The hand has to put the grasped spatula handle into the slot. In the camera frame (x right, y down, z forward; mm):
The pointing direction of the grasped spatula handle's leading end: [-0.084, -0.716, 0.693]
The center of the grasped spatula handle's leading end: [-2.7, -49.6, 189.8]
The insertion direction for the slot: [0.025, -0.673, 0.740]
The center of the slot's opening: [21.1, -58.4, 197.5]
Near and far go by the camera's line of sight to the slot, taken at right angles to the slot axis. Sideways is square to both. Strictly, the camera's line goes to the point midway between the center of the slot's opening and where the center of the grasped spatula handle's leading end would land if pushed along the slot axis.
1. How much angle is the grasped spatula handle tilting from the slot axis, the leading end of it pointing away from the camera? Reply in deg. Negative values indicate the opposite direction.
-4.0
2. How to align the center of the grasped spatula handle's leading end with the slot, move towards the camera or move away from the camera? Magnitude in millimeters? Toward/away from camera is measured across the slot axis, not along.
Towards, 0.2 mm
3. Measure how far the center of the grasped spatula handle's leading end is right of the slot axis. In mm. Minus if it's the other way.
-23.5
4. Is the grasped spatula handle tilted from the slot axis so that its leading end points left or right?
Left
